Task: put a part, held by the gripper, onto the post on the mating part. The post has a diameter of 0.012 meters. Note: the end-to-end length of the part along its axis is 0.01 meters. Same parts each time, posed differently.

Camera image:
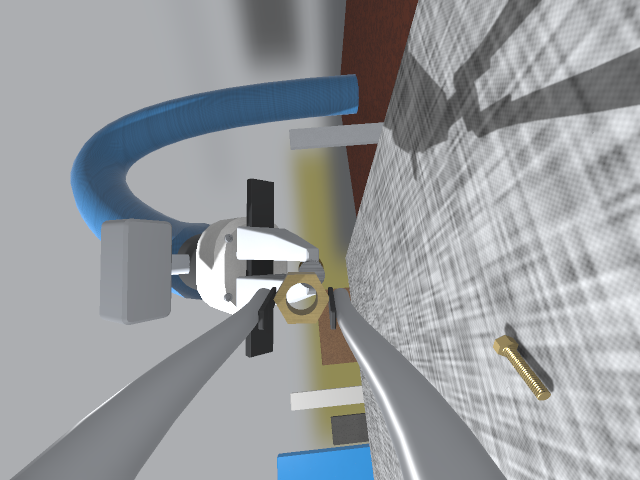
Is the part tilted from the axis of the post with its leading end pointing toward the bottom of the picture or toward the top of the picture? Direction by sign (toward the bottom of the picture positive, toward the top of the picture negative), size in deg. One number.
-1

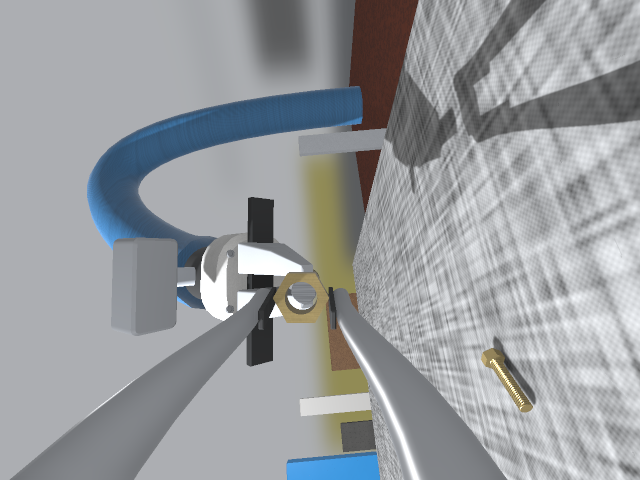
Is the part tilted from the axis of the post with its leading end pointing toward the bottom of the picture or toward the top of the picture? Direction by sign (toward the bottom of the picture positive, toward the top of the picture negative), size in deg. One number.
0

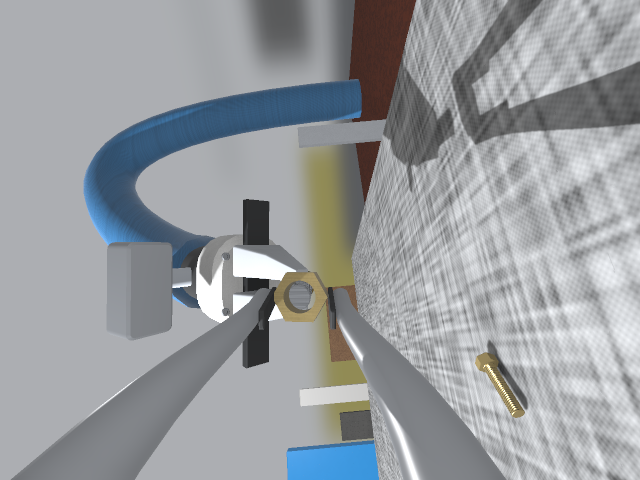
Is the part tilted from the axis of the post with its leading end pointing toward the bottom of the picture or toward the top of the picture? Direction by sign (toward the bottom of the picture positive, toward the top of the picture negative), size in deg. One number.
+4

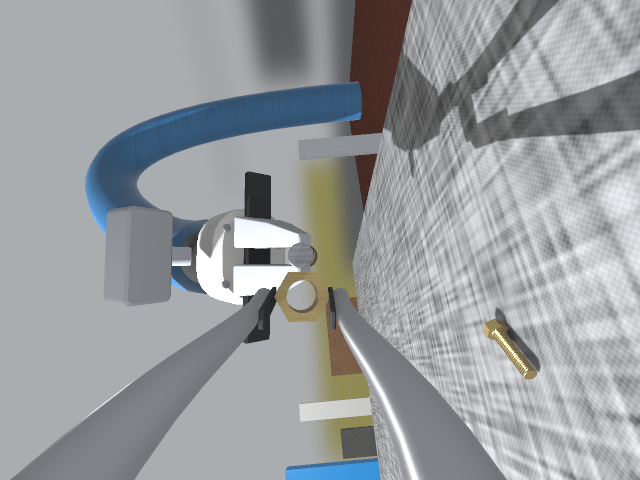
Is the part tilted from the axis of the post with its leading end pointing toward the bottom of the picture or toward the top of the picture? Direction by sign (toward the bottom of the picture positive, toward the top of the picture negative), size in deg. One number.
+2

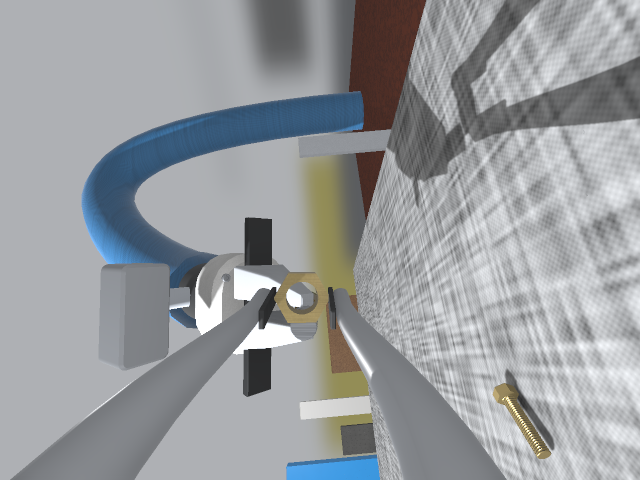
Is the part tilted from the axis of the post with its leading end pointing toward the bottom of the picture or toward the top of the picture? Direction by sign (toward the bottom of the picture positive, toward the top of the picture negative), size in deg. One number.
0

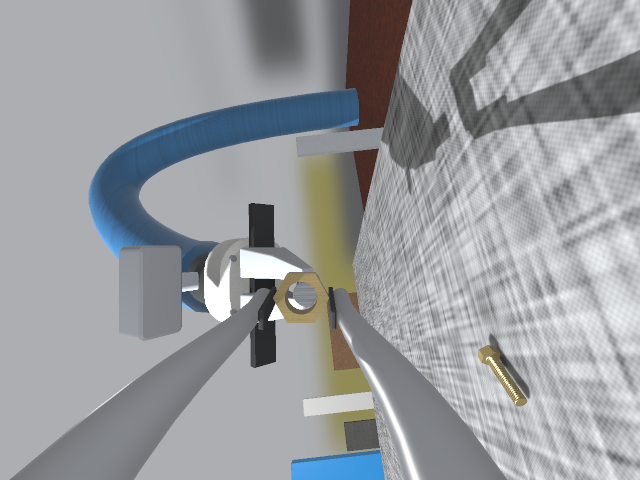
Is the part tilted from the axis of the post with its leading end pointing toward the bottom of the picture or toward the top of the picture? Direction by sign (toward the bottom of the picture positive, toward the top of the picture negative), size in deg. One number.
0

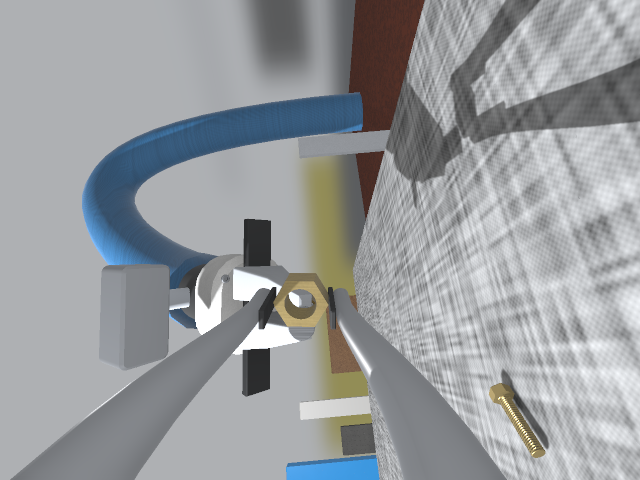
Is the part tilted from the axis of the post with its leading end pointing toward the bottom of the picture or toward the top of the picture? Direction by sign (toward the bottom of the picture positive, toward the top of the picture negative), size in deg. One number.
-15

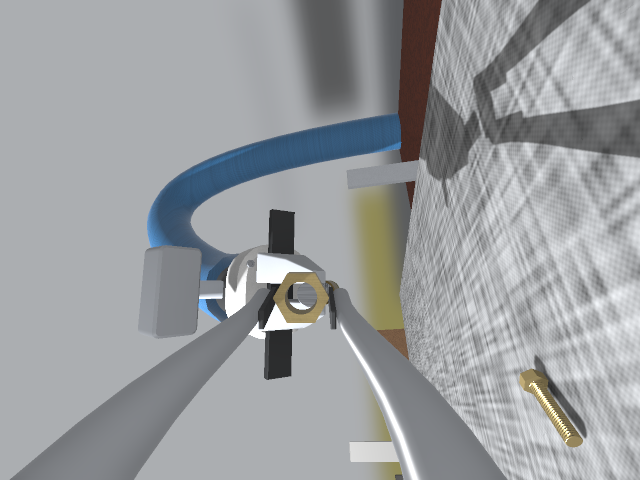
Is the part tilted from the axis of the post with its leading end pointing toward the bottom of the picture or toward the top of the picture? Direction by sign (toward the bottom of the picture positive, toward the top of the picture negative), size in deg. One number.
-6
